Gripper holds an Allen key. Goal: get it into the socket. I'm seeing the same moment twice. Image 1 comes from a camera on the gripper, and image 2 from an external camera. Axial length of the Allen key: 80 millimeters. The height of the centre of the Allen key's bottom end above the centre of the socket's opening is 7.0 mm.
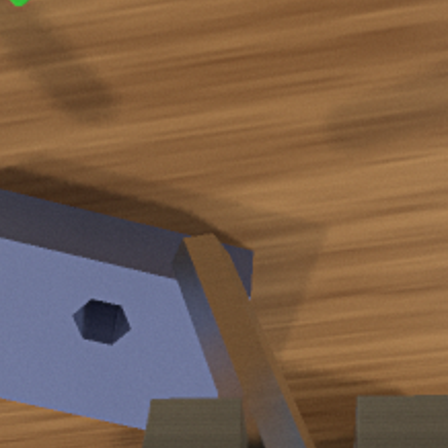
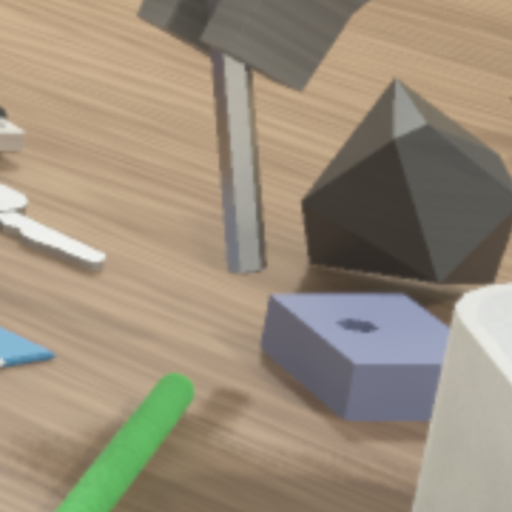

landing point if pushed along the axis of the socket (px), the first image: (203, 224)
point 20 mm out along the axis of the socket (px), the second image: (378, 219)
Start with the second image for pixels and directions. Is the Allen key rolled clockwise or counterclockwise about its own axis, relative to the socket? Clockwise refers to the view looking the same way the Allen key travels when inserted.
counterclockwise
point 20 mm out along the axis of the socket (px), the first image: (81, 423)
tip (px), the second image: (247, 271)
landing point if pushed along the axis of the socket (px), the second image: (240, 308)
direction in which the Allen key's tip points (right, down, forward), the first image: [-0.22, -0.60, 0.77]
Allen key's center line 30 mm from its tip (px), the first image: (255, 397)
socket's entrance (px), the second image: (357, 325)
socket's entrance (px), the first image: (101, 322)
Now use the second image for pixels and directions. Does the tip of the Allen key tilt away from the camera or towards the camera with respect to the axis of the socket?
towards
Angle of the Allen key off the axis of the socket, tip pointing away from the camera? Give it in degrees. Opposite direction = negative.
-7.2
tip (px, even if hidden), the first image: (199, 257)
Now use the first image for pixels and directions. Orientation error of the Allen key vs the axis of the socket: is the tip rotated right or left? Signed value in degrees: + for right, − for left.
-13.3
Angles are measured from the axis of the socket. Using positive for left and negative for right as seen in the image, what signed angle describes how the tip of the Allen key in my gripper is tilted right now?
13.3°
